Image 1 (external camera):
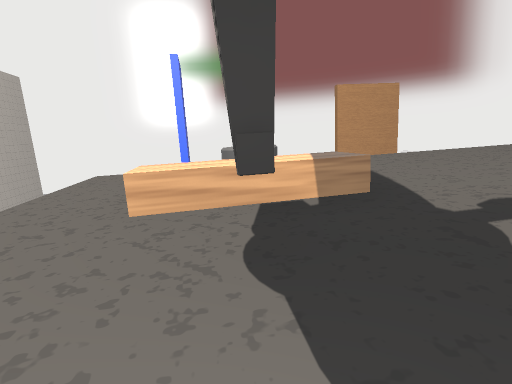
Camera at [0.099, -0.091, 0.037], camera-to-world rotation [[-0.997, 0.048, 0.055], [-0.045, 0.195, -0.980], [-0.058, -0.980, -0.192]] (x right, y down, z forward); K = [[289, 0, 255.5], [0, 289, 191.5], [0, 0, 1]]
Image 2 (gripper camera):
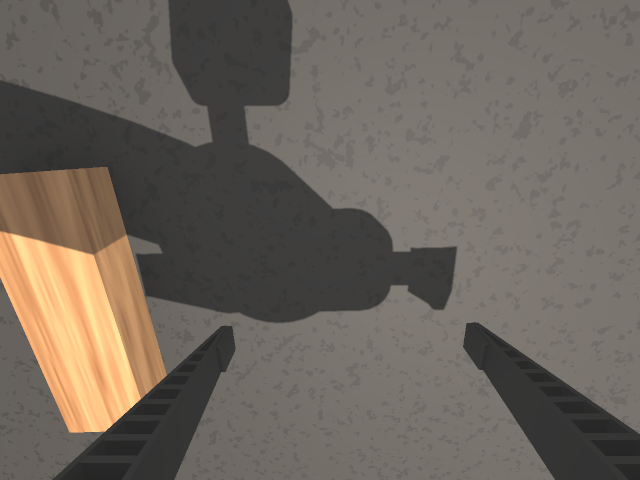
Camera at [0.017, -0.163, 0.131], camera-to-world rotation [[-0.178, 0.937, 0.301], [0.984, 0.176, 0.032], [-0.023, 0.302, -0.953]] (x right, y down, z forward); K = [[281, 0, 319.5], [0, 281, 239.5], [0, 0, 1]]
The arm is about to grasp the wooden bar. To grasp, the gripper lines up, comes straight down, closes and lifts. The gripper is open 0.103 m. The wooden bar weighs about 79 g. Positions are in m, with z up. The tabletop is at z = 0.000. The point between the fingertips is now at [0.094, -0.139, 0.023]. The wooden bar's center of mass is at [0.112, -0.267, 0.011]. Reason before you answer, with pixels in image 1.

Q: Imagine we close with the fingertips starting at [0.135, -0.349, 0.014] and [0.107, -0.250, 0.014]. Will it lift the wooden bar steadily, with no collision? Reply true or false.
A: Open fingertips: [231, 162] and [257, 177]
Their height above the table: 0.014 m
Way in: a finger hits the wooden bar at [268, 162].
Answer: false
